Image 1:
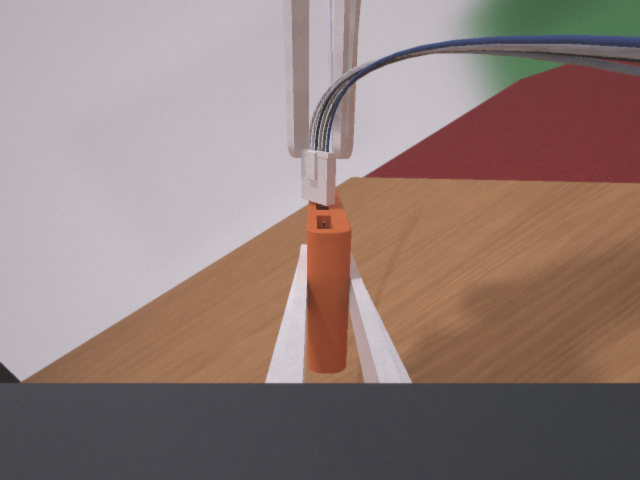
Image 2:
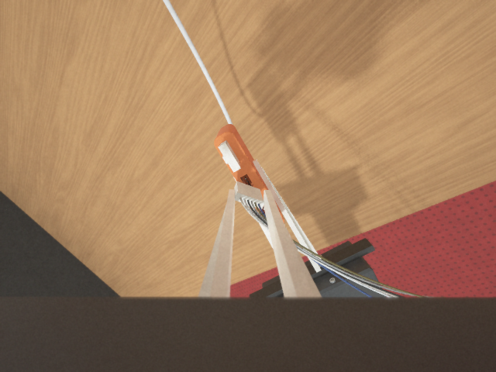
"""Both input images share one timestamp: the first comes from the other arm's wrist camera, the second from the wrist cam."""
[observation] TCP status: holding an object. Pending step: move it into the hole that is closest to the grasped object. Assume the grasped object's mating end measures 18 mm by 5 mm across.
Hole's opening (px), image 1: (322, 205)
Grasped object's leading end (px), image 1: (317, 201)
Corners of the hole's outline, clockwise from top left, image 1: (315, 201), (327, 201), (329, 210), (316, 210)
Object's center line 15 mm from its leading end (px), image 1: (317, 168)
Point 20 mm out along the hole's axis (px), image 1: (322, 160)
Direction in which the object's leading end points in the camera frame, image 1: [0.00, 0.93, 0.38]
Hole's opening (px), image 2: (249, 186)
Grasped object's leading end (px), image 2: (247, 188)
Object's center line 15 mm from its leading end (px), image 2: (248, 196)
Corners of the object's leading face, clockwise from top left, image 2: (236, 180), (259, 189), (257, 194), (234, 187)
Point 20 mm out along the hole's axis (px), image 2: (251, 196)
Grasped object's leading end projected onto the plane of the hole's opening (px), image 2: (247, 187)
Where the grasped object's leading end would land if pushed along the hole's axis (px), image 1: (317, 205)

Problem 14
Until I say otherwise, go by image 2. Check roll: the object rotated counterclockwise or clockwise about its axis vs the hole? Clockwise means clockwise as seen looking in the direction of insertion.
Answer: Counterclockwise

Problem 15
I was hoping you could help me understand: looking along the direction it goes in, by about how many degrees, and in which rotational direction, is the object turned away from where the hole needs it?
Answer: 38° counterclockwise

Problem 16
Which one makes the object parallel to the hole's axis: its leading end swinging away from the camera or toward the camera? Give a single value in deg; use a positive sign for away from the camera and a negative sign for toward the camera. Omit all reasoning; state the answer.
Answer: 3

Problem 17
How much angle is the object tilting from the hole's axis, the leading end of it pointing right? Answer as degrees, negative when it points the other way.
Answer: -1

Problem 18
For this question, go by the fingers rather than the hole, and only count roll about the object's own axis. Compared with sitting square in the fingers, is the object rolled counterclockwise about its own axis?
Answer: No
